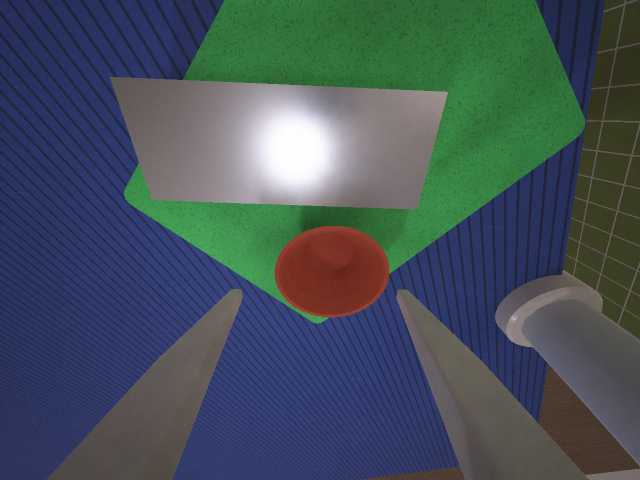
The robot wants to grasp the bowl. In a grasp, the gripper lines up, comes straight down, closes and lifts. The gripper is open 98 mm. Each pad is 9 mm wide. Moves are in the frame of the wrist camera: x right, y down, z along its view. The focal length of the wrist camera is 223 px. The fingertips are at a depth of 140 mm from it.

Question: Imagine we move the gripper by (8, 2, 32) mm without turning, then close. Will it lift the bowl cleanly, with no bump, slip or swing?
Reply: No.

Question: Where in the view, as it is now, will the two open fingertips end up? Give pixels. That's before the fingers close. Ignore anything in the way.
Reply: (266, 286) and (393, 286)

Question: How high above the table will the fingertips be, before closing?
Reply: 48 mm
